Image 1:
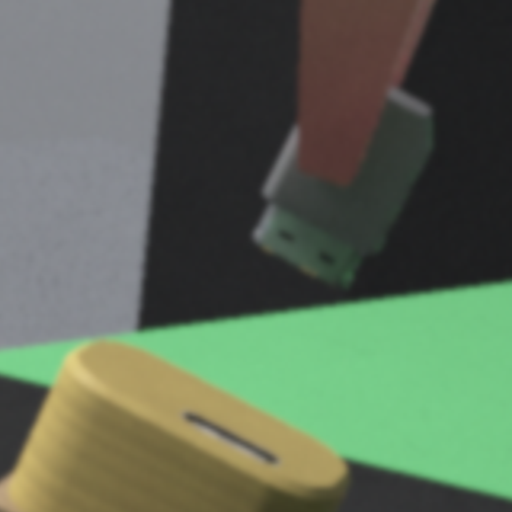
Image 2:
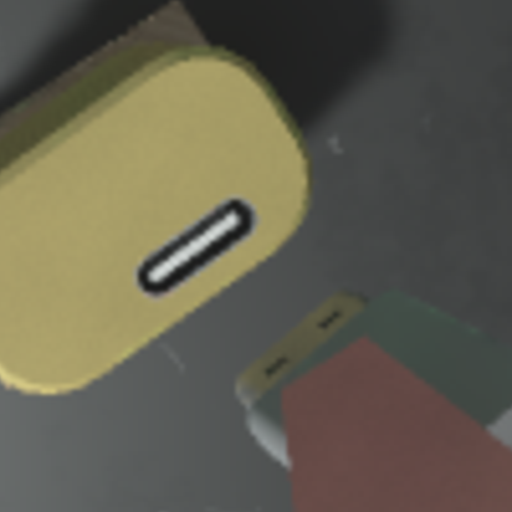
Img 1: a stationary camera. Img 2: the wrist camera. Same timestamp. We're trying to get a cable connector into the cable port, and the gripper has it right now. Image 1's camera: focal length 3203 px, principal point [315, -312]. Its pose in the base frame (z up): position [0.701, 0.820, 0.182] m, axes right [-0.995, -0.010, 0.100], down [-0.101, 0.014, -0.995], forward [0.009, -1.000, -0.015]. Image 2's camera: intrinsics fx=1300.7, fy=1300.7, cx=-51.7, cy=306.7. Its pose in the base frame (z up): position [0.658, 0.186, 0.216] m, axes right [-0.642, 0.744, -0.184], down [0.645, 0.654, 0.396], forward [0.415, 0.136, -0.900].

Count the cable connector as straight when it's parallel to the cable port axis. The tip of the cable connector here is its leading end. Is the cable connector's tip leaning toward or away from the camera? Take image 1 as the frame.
It's leaning away from the camera.

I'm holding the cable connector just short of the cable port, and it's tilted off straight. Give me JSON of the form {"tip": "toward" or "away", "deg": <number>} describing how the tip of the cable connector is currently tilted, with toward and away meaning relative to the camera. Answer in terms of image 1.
{"tip": "away", "deg": 8}

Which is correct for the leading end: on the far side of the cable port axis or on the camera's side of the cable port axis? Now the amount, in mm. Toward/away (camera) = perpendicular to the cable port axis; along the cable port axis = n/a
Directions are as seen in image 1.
camera's side, 6.0 mm

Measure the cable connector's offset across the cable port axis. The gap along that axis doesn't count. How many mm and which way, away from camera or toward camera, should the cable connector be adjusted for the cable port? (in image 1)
6.0 mm away from the camera.

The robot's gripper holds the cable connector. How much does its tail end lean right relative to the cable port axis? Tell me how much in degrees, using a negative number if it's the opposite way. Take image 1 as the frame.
3

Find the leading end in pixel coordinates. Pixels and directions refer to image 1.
[299, 261]

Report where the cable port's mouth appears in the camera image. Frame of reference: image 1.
[230, 438]

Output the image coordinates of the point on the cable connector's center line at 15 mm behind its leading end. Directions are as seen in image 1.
[335, 192]

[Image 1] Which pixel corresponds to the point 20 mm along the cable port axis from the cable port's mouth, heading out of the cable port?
[274, 341]

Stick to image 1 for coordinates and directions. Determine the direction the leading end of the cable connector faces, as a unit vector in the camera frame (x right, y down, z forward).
[-0.43, 0.87, 0.23]

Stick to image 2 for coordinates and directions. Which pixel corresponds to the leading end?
[298, 347]

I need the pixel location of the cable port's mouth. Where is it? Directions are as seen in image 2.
[195, 248]

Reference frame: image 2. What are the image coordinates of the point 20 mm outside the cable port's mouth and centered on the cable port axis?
[235, 275]

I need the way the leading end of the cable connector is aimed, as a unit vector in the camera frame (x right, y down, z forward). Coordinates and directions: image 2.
[-0.21, -0.28, 0.94]

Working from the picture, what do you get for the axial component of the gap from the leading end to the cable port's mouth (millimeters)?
37.1 mm

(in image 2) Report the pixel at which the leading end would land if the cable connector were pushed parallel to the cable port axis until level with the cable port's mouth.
[214, 284]

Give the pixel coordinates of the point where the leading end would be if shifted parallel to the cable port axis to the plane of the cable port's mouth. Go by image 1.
[218, 443]
